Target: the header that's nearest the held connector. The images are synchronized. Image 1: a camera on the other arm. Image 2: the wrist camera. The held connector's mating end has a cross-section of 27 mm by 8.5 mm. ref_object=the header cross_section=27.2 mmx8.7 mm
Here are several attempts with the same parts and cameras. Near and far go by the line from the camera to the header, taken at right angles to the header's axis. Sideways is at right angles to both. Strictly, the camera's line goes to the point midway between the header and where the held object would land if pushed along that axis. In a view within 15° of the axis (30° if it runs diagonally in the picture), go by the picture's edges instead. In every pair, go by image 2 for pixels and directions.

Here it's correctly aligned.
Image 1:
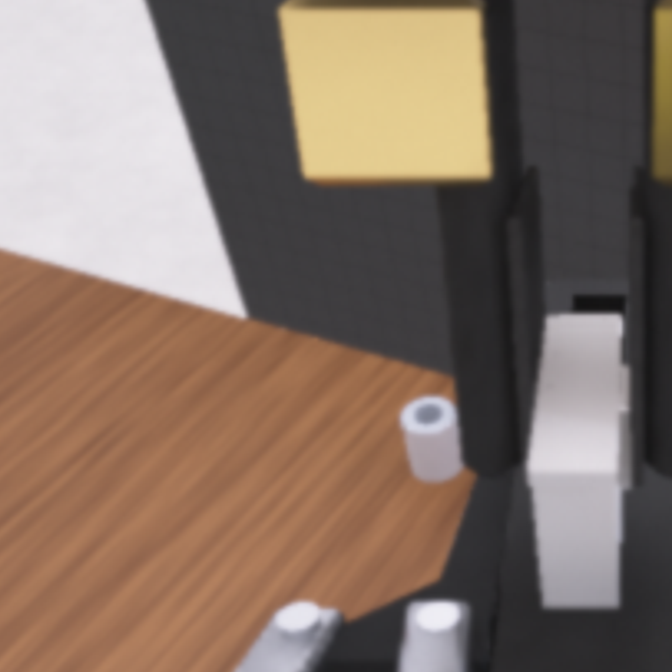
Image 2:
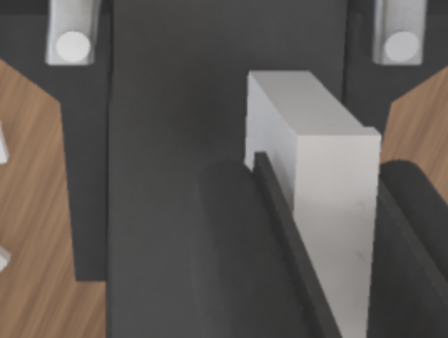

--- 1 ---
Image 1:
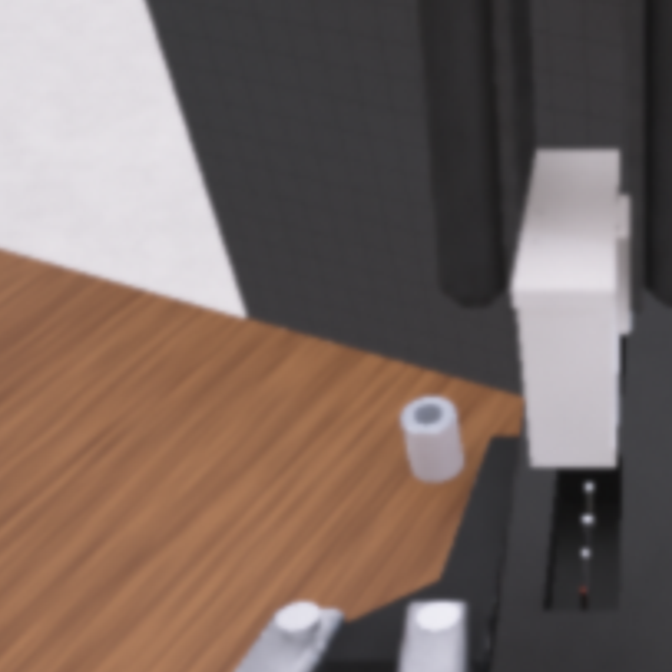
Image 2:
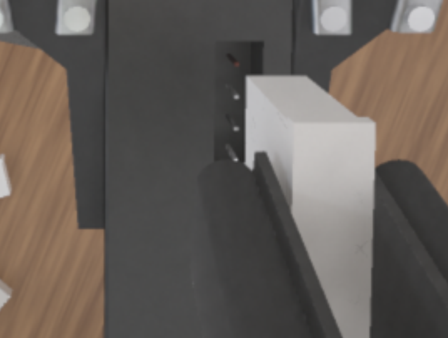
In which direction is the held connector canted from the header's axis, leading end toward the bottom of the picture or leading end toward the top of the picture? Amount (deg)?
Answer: 0.0 deg

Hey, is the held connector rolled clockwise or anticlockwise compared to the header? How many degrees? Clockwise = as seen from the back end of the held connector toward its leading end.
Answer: 0.0 deg

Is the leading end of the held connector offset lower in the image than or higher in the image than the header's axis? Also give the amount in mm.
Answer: 0 mm
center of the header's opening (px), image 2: [238, 115]

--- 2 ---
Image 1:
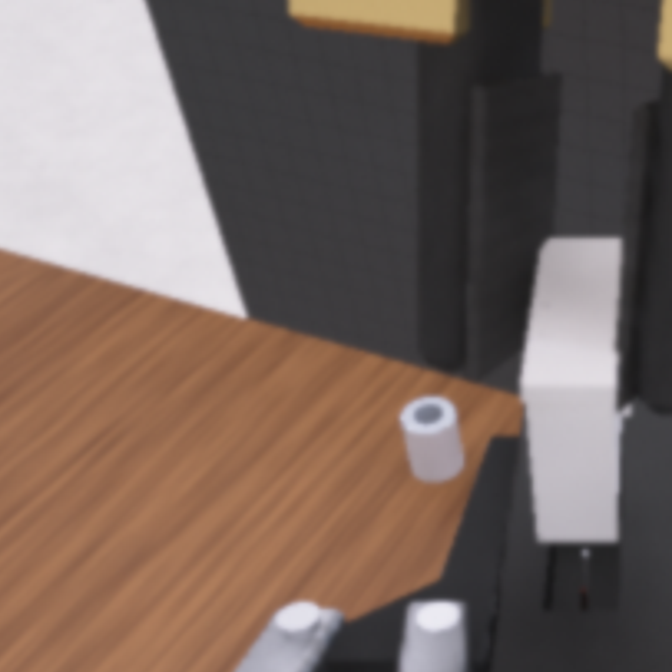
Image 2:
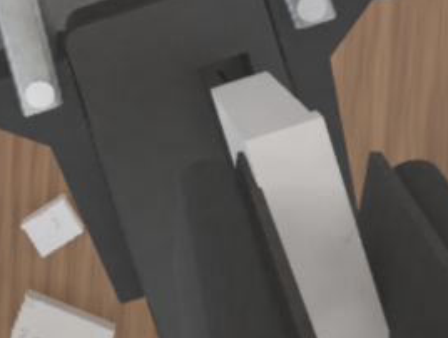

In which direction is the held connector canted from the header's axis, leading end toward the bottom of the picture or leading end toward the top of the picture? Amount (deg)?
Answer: 0.0 deg

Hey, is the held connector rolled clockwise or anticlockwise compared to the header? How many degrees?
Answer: 0.0 deg

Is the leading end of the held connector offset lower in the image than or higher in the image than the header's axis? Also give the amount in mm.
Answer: 0 mm
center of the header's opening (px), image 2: [246, 137]

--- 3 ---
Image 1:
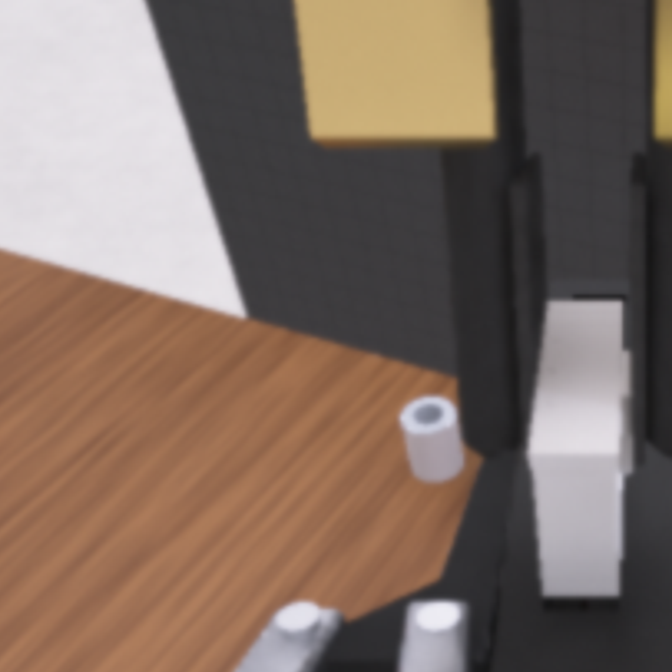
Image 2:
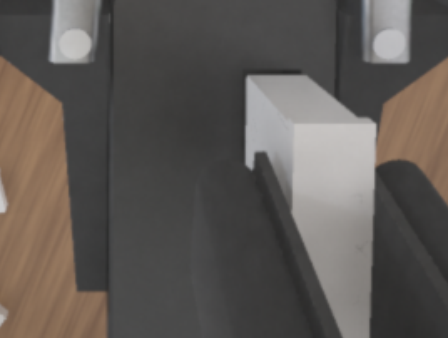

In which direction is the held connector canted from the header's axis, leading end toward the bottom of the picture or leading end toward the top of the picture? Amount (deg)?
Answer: 0.5 deg up

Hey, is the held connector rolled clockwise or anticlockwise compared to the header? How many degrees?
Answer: 0.0 deg

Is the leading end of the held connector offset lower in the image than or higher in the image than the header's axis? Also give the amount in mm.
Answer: 0 mm
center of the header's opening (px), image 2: [270, 159]
